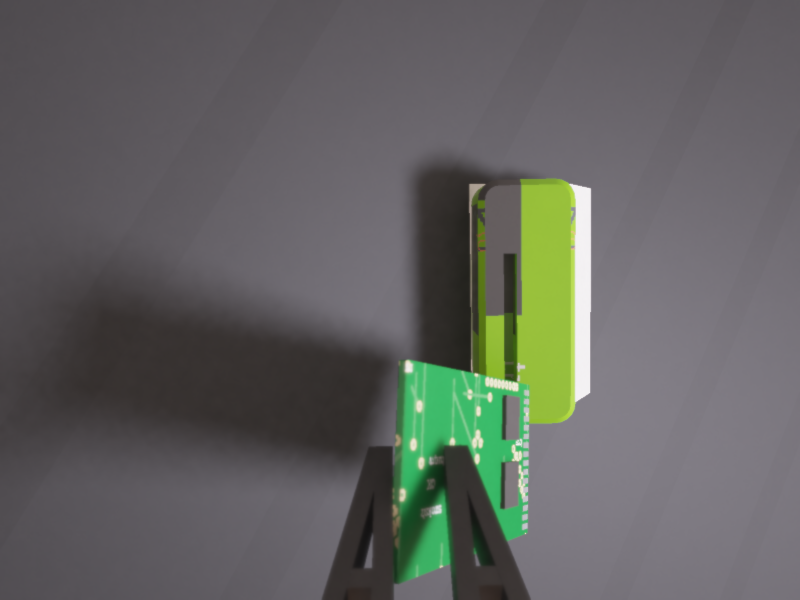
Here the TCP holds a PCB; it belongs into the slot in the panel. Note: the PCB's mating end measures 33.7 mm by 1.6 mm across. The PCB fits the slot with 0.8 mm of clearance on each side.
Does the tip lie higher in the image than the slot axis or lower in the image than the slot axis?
Lower
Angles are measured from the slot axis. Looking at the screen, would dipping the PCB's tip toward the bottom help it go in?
No
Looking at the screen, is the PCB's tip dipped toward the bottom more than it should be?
Yes
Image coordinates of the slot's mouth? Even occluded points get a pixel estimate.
(510, 325)
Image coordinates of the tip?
(525, 457)
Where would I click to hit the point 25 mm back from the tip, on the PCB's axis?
(486, 460)
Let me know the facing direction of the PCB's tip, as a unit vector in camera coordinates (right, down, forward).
[0.47, 0.17, 0.86]
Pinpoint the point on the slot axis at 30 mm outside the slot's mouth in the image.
(535, 342)
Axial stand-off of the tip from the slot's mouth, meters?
Can't tell exactly from nearly end-on: about 0.000 to 0.015 m. A look from the side would settle it.
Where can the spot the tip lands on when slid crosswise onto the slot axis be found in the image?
(517, 330)
